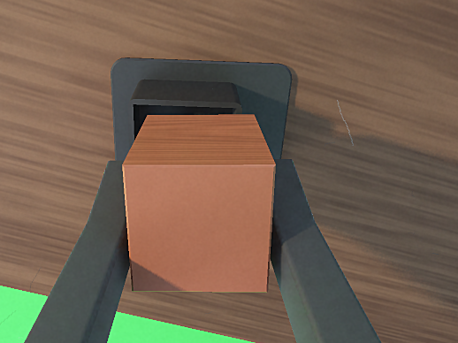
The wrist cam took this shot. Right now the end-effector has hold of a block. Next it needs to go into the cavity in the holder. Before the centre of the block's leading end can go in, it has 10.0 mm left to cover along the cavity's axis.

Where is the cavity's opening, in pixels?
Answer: (183, 153)

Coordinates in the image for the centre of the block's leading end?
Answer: (201, 164)

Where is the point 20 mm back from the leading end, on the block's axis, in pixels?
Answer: (200, 186)

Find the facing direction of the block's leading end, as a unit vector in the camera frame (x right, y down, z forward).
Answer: [0.02, -0.36, 0.93]

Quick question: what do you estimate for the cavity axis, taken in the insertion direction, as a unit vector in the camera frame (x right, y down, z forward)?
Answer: [0.01, -0.45, 0.89]

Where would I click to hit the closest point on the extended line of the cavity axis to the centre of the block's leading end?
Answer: (182, 164)

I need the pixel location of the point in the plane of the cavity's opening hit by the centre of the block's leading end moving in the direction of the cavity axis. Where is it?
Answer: (200, 152)

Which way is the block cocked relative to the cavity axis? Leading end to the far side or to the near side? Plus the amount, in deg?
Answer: 5° to the far side

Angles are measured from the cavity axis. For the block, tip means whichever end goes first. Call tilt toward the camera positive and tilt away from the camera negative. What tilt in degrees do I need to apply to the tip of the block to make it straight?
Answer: +5°

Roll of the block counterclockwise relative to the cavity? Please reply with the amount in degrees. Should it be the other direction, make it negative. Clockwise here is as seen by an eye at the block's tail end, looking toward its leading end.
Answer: 3

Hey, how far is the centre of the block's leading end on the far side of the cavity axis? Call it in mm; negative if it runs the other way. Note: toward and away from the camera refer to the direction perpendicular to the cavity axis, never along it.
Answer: -0.6

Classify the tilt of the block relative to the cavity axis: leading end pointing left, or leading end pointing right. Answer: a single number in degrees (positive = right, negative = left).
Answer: 1
